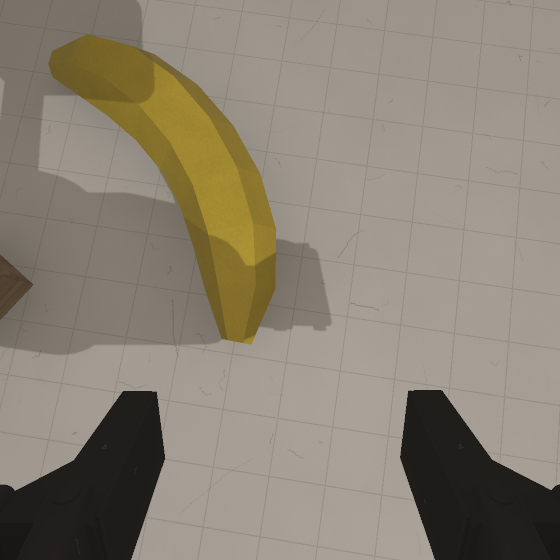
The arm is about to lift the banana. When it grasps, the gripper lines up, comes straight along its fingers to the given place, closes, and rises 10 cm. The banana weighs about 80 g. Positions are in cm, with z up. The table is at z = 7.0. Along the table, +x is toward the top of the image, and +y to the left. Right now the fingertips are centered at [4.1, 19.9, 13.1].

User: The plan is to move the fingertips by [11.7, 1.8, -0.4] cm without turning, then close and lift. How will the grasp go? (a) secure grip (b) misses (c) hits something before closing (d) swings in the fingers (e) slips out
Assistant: b

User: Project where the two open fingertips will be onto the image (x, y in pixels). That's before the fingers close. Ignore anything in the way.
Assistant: [121, 21] and [322, 20]

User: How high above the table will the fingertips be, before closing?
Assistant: 5.7 cm
